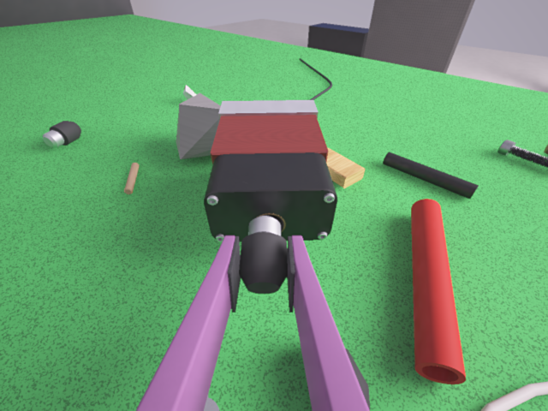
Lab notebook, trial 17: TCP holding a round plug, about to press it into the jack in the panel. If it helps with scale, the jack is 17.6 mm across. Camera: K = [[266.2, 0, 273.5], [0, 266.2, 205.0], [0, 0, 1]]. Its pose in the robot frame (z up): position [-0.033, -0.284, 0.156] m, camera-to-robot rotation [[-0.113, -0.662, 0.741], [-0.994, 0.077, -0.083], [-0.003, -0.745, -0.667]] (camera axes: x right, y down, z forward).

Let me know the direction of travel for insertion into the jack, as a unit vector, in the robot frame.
[1.00, -0.08, 0.00]
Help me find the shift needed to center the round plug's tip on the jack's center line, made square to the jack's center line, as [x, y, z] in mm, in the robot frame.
[-0.2, -2.4, -8.3]
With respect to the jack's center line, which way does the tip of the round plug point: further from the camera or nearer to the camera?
nearer
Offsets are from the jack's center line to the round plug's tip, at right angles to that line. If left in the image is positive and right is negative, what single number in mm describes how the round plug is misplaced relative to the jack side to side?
+2.5 mm
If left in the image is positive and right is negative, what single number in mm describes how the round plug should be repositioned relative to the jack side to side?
-2.5 mm
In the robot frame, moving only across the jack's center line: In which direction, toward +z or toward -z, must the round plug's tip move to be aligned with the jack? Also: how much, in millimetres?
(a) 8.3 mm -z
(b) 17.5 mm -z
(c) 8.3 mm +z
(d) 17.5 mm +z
a
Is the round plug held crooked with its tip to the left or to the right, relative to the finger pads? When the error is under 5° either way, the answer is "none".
none
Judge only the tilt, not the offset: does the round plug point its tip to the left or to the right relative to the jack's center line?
right
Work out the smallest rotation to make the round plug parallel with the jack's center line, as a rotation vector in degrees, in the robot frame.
[1, 10, 2]
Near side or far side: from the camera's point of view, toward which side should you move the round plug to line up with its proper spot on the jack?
Far side
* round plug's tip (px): [264, 222]
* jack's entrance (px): [269, 225]
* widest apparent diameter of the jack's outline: 30 px
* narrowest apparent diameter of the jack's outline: 21 px
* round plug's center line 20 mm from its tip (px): [263, 254]
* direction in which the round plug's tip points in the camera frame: [0.00, -0.79, 0.61]
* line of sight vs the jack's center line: 46°
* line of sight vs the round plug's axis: 56°
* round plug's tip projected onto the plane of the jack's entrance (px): [264, 215]
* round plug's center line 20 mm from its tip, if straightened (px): [264, 250]
